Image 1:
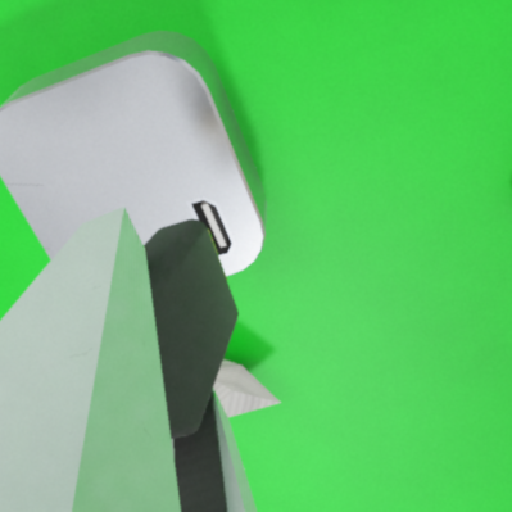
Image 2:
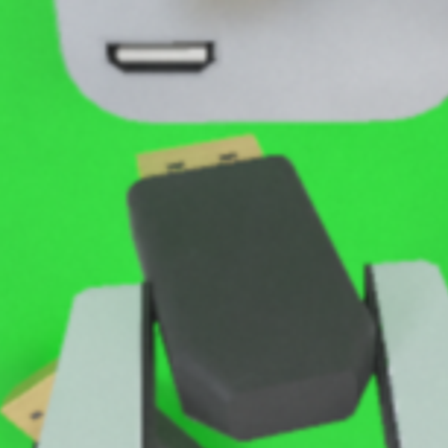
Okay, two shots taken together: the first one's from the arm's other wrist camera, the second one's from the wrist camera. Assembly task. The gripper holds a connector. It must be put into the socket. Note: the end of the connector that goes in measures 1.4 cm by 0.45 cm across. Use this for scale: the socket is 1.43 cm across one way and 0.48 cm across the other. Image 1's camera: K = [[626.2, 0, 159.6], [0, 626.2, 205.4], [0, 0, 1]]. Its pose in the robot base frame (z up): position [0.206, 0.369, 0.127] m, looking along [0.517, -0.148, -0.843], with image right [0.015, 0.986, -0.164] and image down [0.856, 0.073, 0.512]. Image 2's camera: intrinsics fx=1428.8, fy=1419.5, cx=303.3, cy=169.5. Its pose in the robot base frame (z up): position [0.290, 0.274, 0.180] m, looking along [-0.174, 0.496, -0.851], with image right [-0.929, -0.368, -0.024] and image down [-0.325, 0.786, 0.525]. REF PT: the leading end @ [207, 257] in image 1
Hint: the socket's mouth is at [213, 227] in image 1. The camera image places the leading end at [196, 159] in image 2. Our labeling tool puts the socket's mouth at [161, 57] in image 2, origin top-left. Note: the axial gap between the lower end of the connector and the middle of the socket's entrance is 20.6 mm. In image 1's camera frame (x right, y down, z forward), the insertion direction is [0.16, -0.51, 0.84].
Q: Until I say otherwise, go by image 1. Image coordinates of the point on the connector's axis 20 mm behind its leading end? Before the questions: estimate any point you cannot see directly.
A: [180, 302]

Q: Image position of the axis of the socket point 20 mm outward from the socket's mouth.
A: [204, 285]

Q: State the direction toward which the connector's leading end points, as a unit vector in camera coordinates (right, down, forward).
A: [0.27, -0.26, 0.93]

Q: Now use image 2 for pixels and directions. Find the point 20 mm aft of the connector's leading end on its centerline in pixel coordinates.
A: [232, 251]

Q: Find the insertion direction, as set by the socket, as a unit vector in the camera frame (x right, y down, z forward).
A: [0.02, -0.53, 0.85]

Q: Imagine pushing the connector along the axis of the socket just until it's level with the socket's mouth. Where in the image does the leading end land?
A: [210, 78]

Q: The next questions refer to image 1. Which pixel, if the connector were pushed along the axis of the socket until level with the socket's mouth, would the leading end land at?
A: [217, 200]

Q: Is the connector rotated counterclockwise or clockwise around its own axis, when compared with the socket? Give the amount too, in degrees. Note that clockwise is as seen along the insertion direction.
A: 1° counterclockwise

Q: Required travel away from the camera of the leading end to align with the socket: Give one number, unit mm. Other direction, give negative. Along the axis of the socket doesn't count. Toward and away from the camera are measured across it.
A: 7

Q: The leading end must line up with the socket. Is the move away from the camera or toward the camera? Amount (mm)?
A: 7 mm away

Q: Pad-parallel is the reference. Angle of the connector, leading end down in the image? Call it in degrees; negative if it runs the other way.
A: 11

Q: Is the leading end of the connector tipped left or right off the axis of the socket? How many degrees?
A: 8° right

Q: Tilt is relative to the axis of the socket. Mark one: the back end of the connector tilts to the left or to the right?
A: left

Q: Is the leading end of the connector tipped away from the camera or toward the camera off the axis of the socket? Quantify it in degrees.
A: 14° away

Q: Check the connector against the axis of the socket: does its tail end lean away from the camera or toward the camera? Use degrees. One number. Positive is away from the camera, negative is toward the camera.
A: -14

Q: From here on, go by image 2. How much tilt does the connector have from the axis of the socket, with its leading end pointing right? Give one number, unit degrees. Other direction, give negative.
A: -16
